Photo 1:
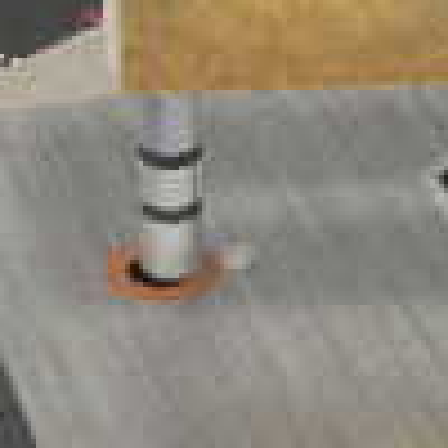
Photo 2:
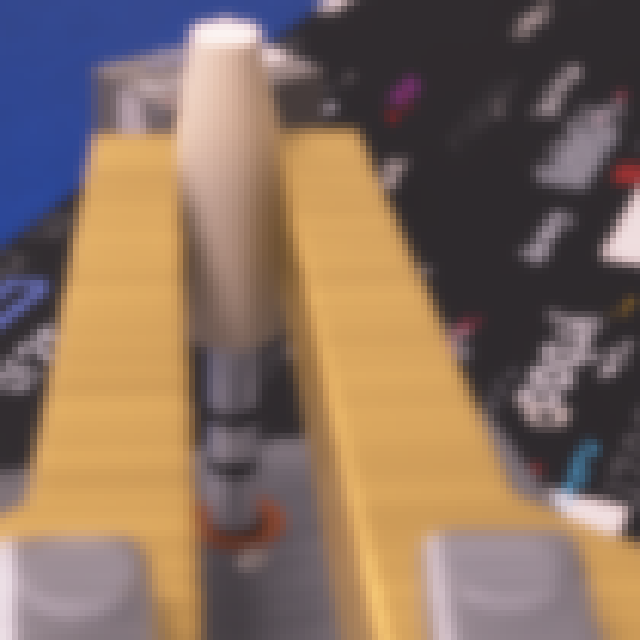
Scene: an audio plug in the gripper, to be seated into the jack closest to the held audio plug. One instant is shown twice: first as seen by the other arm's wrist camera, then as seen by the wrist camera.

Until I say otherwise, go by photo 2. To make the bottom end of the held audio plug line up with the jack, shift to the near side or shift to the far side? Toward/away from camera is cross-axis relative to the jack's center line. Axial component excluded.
far side
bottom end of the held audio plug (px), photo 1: (172, 270)
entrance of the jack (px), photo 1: (160, 271)
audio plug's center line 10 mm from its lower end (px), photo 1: (169, 119)
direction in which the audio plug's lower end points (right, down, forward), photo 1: [0.04, 0.82, 0.57]
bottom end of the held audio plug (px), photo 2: (234, 524)
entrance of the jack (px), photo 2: (237, 521)
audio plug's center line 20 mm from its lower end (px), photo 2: (229, 240)
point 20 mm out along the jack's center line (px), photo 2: (233, 238)
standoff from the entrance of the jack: 0 mm
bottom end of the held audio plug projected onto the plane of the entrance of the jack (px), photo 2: (234, 526)
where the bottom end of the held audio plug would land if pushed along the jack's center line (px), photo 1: (172, 273)
